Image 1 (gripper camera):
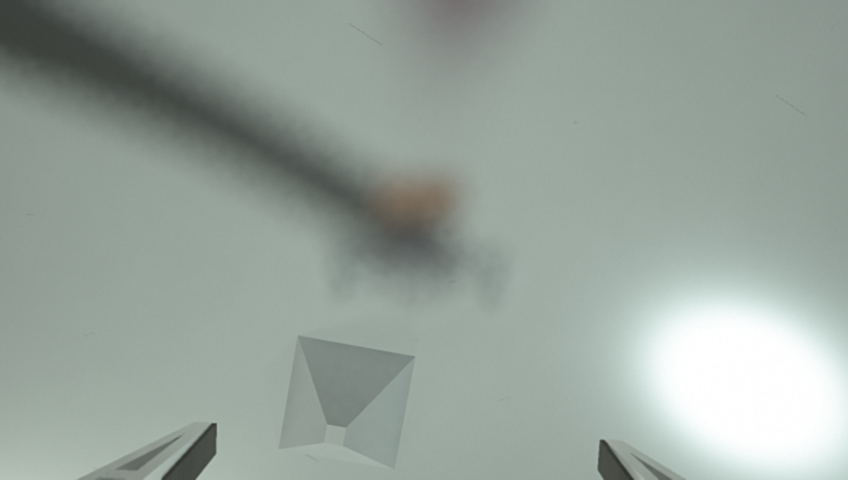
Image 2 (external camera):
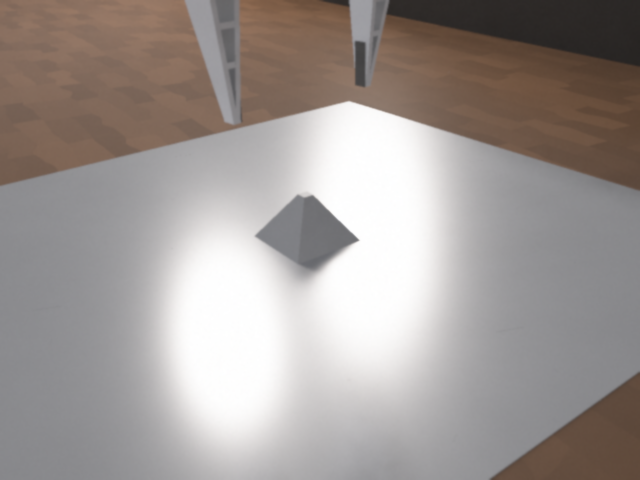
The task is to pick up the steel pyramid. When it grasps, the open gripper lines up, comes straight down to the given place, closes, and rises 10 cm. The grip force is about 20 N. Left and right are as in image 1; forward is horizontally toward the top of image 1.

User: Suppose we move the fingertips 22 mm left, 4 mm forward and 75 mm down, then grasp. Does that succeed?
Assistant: No.

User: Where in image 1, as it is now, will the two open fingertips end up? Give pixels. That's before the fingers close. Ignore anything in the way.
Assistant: [235, 331] and [467, 341]

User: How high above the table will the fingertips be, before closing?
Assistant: 18 mm

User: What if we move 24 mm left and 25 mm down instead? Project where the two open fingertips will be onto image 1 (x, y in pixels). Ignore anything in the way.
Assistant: [159, 395] and [473, 409]

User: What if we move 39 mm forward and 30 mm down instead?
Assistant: [255, 245] and [564, 260]

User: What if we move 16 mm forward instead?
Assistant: [214, 366] and [599, 383]

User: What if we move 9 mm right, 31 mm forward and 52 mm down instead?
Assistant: [307, 265] and [574, 278]

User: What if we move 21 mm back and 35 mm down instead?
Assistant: [266, 455] and [555, 467]
